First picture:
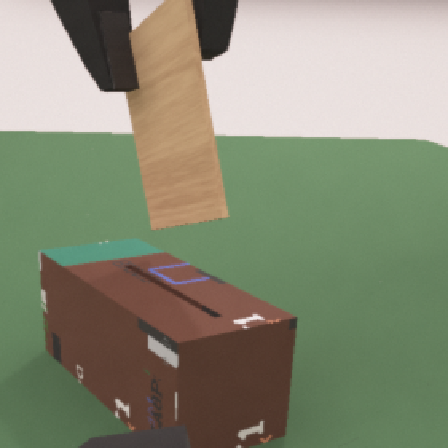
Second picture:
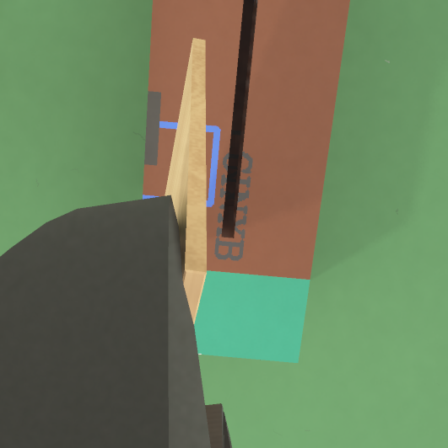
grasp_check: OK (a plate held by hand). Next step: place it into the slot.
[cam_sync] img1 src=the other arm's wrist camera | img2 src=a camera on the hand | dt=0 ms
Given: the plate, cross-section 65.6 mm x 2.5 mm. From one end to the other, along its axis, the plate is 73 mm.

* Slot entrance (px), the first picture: x=168, y=288
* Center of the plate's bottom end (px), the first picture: x=186, y=224
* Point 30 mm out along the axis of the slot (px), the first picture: x=170, y=207
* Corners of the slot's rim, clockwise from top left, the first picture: x=123, y=265, x=131, y=264, x=223, y=316, x=214, y=317
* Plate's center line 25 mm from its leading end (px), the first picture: x=173, y=157
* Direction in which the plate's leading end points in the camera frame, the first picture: [0.18, 0.96, 0.23]
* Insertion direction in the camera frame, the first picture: [-0.04, 0.90, 0.44]
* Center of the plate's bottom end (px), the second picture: x=174, y=174
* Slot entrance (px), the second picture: x=239, y=115
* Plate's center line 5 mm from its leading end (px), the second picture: x=173, y=185
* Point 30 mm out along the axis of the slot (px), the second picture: x=241, y=138
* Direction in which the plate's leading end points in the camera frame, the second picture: [-0.01, -0.59, 0.81]
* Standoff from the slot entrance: 19.9 mm
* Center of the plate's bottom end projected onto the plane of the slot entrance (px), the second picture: x=180, y=155
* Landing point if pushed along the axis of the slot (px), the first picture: x=185, y=274
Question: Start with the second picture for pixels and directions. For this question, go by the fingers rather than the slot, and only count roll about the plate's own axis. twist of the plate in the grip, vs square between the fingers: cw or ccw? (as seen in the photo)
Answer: cw
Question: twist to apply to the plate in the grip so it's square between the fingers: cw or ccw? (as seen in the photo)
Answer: ccw
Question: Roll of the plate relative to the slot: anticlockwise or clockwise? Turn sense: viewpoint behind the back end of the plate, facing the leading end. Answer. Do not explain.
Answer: Clockwise
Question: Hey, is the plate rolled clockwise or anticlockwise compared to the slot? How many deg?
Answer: 6.2° clockwise
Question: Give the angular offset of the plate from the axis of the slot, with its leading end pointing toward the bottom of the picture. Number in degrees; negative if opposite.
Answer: -17.4
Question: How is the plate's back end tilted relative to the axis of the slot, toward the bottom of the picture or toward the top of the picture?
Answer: Down
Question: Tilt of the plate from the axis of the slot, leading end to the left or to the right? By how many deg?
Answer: 2.2° left
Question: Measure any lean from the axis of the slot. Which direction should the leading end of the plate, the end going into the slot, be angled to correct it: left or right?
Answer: right
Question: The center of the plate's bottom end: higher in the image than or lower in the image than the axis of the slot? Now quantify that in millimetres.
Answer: 10.5 mm lower
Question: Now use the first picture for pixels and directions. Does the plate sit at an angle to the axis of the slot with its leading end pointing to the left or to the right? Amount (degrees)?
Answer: 11.9° right
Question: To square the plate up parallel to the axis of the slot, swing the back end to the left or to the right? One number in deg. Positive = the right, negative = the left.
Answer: 11.9
